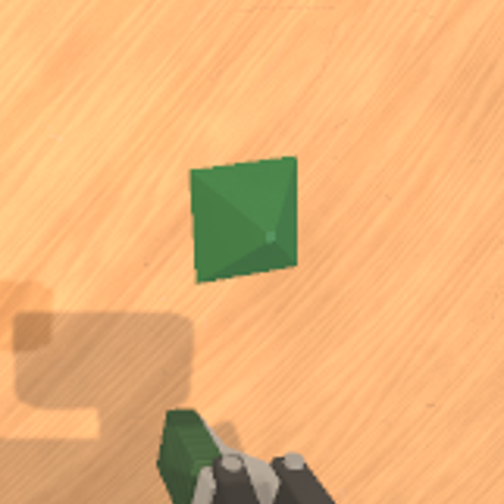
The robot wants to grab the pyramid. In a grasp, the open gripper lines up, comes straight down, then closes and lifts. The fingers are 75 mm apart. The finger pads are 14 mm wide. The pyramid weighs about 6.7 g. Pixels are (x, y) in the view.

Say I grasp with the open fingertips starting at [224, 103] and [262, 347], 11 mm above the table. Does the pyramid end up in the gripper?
No.
